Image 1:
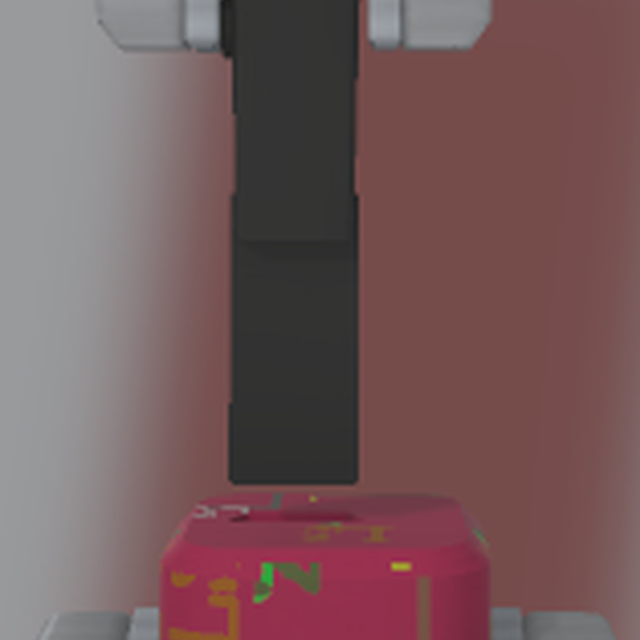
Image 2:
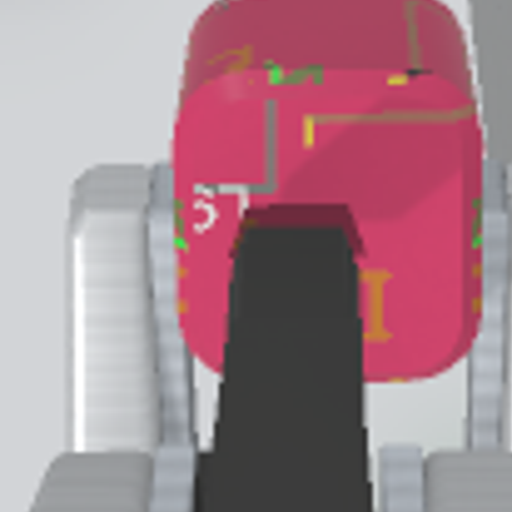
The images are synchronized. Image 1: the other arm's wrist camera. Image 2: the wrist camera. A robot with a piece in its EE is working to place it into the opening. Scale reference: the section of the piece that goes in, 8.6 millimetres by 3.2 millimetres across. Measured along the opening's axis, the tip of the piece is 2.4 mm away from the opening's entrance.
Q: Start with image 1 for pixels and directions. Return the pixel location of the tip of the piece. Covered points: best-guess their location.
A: (294,481)
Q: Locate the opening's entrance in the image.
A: (296,517)
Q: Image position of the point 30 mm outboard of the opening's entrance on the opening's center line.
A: (297,71)
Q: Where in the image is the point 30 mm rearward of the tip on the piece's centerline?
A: (296,36)
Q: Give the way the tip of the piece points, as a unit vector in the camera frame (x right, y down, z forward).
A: [0.00, 1.00, -0.04]
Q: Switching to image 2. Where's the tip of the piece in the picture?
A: (294,246)
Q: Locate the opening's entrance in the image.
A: (297,231)
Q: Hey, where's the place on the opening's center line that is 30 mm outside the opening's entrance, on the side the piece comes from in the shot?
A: (292,463)
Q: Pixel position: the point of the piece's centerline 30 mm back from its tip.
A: (290,485)
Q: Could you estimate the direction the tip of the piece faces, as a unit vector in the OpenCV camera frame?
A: [0.02, -0.24, 0.97]
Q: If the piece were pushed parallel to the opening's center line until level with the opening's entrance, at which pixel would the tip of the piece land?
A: (295,230)
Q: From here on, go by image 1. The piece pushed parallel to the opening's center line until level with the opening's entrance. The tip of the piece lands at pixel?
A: (294,517)
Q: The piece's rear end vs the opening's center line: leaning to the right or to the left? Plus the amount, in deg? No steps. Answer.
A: 0°
